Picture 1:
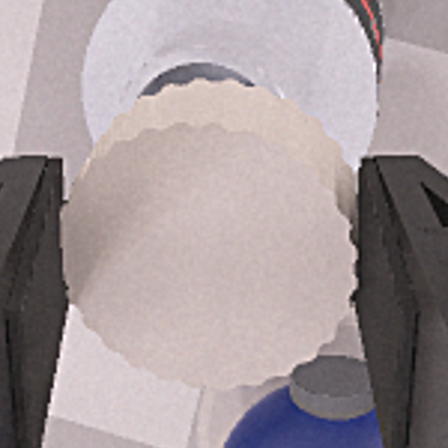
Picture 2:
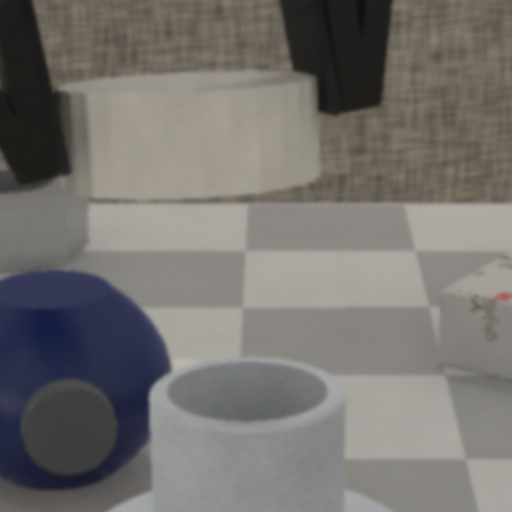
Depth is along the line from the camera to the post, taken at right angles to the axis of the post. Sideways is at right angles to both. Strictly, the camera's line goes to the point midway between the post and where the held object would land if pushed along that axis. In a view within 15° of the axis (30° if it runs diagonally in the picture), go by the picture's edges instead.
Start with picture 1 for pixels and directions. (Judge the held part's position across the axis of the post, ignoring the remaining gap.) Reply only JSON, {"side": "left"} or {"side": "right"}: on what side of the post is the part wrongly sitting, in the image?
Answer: {"side": "right"}
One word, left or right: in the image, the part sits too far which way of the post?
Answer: right
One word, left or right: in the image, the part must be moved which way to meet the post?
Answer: left
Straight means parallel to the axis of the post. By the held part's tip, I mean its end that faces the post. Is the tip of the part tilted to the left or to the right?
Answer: The tip is tilted to the left.
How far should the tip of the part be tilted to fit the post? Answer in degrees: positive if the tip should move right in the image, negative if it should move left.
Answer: +4°
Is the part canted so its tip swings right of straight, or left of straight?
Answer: Left
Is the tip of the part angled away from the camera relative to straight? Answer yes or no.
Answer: no
